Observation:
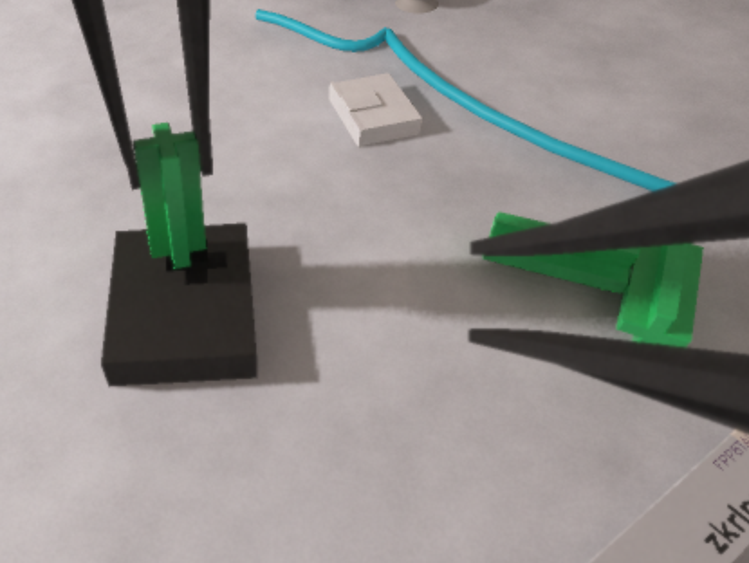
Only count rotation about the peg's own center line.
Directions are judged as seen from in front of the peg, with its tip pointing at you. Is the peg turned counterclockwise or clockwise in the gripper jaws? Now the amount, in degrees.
0°
